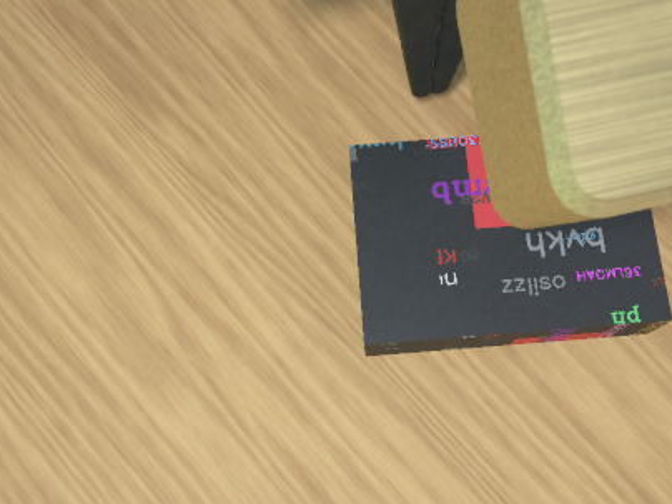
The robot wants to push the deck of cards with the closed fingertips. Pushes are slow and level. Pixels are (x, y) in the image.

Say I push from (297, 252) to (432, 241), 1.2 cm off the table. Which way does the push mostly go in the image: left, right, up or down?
right

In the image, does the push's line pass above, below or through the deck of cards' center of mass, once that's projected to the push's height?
Through it

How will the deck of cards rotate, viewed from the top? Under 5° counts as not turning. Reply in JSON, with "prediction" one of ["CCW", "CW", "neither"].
{"prediction": "neither"}
